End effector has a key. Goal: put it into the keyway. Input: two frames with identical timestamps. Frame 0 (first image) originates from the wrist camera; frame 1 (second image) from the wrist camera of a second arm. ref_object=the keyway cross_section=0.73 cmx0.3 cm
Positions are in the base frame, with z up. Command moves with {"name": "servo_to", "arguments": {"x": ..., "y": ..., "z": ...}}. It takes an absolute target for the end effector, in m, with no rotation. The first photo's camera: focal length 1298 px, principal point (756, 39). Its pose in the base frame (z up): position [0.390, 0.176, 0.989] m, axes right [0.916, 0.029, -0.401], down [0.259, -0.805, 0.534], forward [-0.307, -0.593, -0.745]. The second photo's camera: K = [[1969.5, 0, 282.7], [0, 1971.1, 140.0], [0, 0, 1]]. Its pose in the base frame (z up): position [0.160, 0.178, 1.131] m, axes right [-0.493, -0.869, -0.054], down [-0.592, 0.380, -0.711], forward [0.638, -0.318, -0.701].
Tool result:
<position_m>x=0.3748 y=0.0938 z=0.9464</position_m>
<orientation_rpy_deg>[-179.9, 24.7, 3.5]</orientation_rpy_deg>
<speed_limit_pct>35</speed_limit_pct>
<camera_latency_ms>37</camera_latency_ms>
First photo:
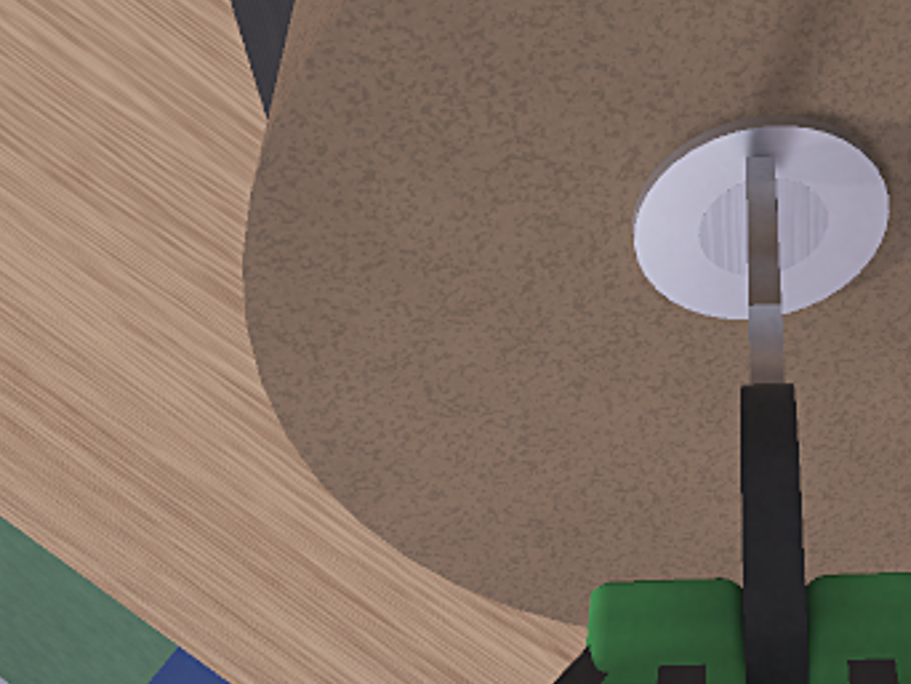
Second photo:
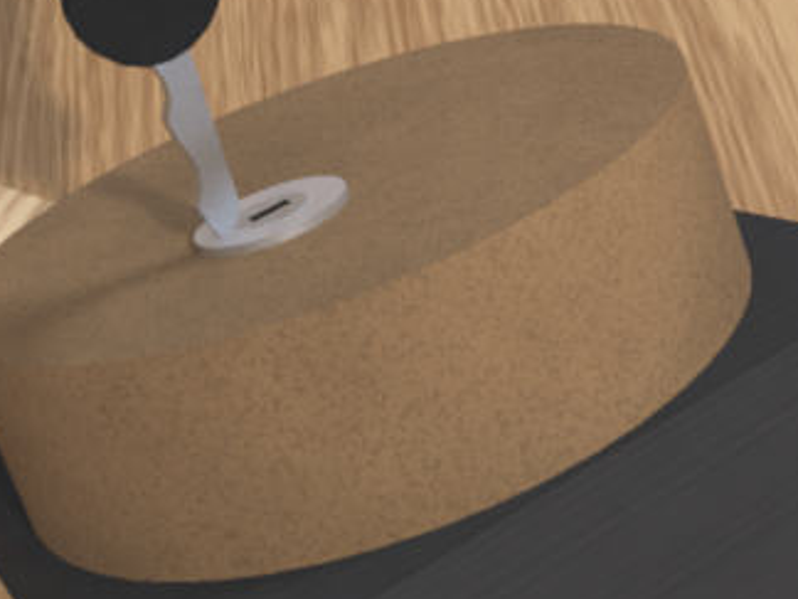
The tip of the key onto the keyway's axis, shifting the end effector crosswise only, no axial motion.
{"name": "servo_to", "arguments": {"x": 0.3754, "y": 0.0853, "z": 0.9463}}
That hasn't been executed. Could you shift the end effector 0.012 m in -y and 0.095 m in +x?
{"name": "servo_to", "arguments": {"x": 0.4698, "y": 0.0818, "z": 0.9464}}
